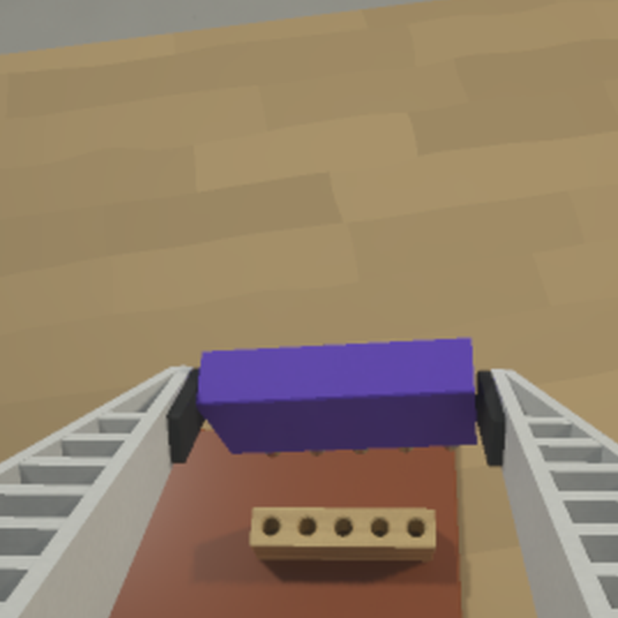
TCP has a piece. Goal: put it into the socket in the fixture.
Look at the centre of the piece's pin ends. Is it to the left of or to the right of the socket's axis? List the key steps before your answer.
Leading end at (361, 446), socket at (343, 527)
Gap along the axis ≈ 40.5 mm
Pushed straight in, it lands at (363, 514)
Its miss has a component of 21.0 px right
Scale that way ≈ 4.53 px/mm
Offset = 21.0 / 4.53 = 4.6 mm
=> Right
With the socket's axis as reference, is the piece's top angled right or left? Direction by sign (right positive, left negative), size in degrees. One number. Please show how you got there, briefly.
Leading end at (361, 446)
20 mm back along its center line: (343, 398)
If it were straight, that would be at (359, 398)
The difference has a component of 16.2 px left
At about 6.37 px/mm, that's 16.2 / 6.37 = 2.5 mm
Its top leans asin(2.5 / 20) = 7° that way, so its leading end points right
=> -7
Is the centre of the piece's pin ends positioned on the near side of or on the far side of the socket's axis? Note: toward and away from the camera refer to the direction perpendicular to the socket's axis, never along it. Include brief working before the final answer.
Leading end at (361, 446), socket at (343, 527)
Gap along the axis ≈ 40.5 mm
Pushed straight in, it lands at (363, 514)
Its miss has a component of 10.6 px to the far side
Scale that way ≈ 4.46 px/mm
Offset = 10.6 / 4.46 = 2.4 mm
=> Far side
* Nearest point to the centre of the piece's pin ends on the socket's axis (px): (336, 460)
